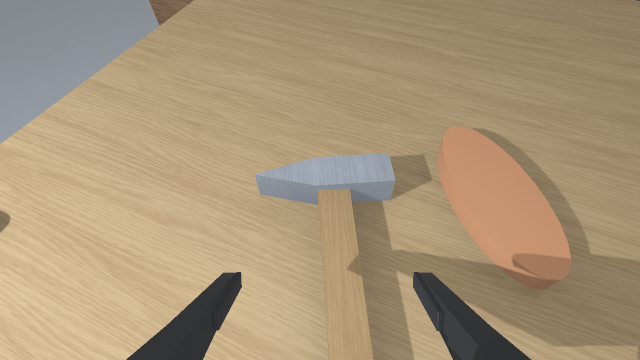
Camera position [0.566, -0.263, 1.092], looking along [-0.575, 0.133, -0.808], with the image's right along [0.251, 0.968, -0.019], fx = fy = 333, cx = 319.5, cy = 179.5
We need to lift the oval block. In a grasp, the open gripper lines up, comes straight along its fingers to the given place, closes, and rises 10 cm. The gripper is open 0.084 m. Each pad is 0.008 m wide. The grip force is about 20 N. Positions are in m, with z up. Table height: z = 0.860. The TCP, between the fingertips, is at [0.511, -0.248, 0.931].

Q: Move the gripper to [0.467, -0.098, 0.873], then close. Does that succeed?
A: Yes
